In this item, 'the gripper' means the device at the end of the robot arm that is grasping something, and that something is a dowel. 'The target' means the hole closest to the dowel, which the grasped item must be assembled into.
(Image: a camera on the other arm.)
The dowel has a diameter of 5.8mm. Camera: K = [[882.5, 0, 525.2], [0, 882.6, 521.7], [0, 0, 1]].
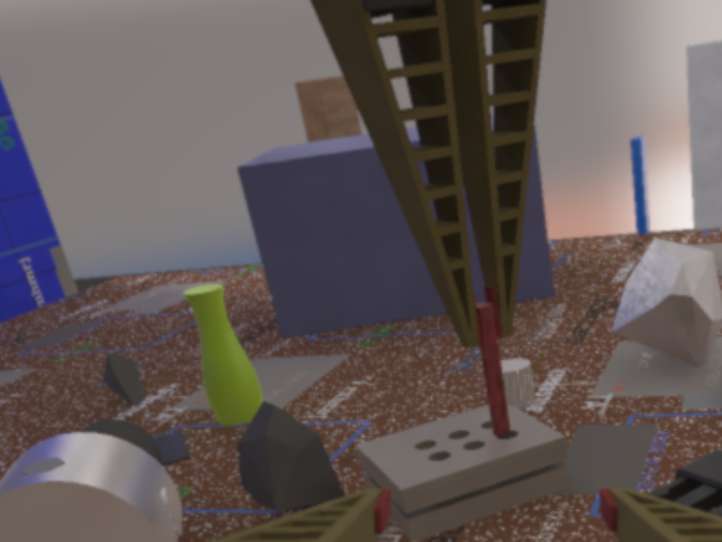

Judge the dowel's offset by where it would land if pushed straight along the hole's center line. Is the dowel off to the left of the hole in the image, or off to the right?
It's off to the left.
